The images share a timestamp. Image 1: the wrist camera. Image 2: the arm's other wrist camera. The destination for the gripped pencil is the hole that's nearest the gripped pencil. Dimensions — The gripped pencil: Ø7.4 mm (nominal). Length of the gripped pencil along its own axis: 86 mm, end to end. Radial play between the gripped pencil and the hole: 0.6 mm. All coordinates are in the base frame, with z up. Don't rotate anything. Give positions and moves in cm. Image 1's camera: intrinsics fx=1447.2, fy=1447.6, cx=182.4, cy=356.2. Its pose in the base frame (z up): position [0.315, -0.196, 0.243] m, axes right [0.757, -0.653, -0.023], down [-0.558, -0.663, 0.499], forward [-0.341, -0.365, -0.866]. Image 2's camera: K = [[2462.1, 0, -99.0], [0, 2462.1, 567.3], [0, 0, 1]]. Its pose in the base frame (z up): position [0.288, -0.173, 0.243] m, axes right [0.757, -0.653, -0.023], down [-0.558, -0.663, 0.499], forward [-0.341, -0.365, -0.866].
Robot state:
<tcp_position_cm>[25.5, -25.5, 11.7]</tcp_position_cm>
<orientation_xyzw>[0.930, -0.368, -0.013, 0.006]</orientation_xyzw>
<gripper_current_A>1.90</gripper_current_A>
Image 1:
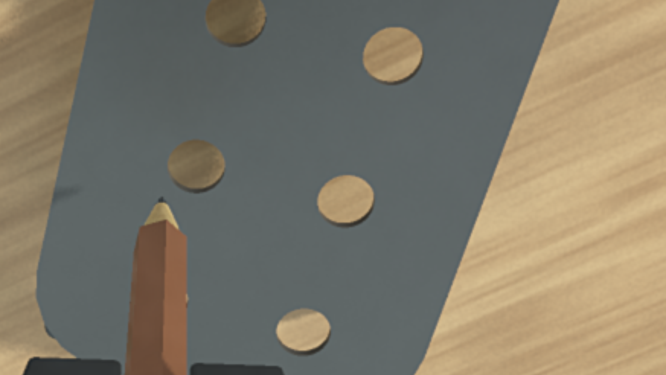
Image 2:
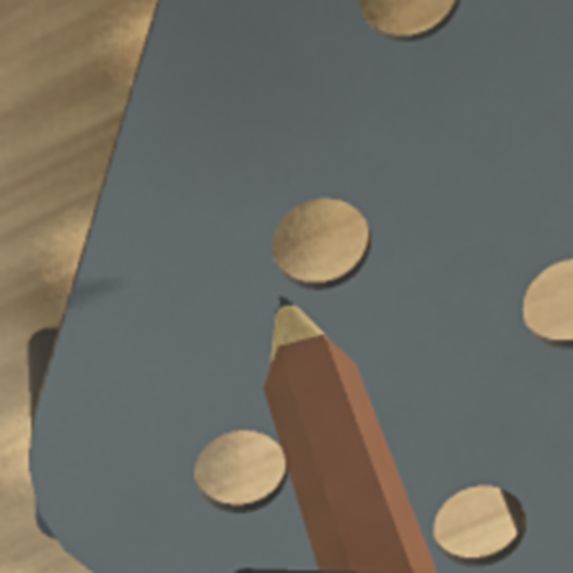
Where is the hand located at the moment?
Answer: [25.5, -25.5, 11.7]

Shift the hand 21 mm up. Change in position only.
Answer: [0.0, 0.0, 2.1]

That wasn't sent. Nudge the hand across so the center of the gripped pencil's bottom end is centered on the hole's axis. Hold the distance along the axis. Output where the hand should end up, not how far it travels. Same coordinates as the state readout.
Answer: [25.9, -25.8, 11.7]
